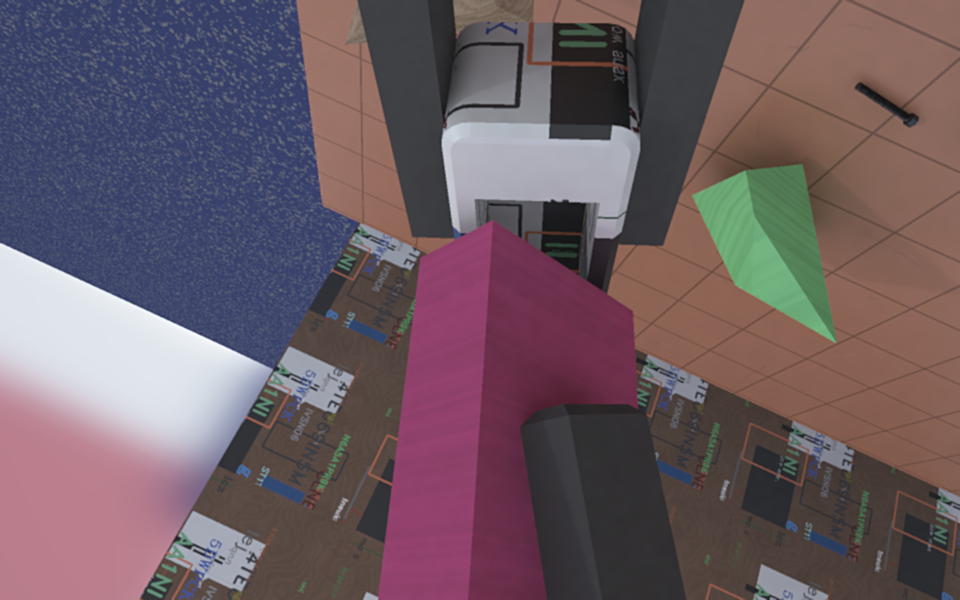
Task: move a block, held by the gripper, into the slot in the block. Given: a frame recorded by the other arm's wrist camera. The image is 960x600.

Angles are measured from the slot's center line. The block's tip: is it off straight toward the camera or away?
Toward, by 2°.
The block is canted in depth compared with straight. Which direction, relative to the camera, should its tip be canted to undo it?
Away from the camera
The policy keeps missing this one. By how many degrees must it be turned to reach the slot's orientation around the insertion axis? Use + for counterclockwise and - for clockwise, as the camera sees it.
-42°
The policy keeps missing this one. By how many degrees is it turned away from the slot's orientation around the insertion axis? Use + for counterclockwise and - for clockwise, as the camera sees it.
42°
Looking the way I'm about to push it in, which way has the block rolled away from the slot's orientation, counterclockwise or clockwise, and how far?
Counterclockwise, 42°.
